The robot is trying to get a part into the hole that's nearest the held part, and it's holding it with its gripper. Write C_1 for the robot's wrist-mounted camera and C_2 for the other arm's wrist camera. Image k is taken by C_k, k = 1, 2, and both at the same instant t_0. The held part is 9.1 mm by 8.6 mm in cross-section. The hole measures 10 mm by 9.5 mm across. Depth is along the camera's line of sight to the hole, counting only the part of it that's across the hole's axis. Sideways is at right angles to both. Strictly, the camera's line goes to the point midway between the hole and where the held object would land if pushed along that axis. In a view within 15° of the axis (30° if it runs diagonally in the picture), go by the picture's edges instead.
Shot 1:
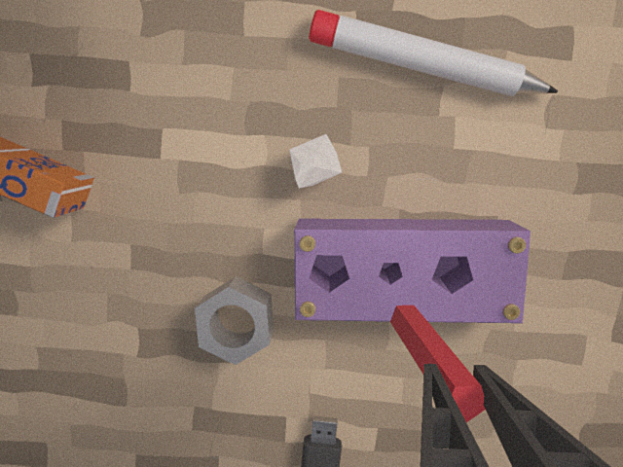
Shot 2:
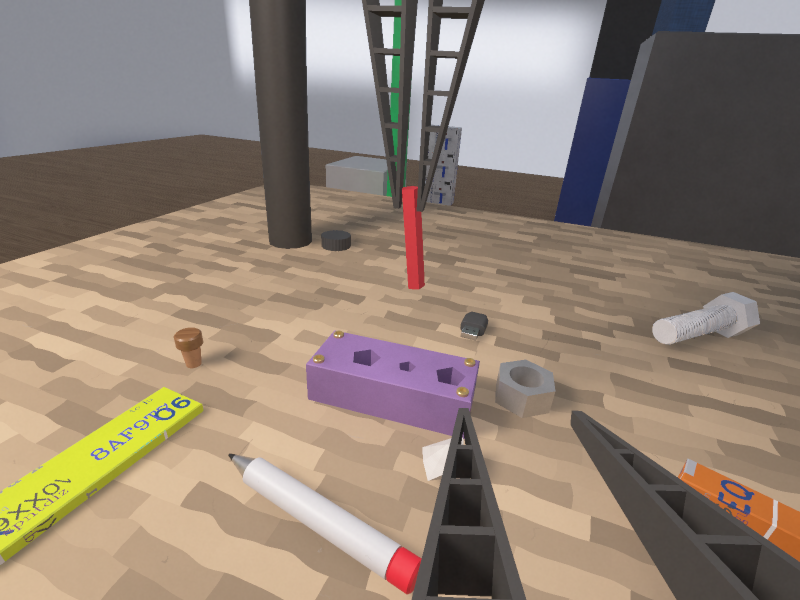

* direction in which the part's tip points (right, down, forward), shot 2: [0.07, 0.90, 0.43]
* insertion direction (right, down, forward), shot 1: [0.04, -0.20, 0.98]
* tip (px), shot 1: x=404, y=317
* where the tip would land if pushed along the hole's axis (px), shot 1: x=387, y=270
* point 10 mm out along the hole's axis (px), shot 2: x=408, y=352
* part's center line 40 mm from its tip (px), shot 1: x=450, y=380
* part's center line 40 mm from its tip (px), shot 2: x=411, y=209
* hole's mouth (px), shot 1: x=390, y=272
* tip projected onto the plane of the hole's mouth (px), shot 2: x=409, y=367
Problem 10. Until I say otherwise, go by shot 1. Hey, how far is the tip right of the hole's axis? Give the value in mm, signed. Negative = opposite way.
-1.0
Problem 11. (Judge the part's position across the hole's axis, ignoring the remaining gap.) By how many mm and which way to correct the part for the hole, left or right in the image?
1.0 mm right
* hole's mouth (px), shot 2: x=407, y=366
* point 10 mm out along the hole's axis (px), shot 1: x=393, y=280
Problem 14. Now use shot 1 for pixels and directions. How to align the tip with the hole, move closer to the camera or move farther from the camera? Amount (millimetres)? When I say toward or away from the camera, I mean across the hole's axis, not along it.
farther, 1.4 mm
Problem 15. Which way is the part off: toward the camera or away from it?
Toward the camera, 1.4 mm.
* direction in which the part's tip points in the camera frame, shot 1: [-0.08, -0.20, 0.98]
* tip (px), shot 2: x=415, y=286
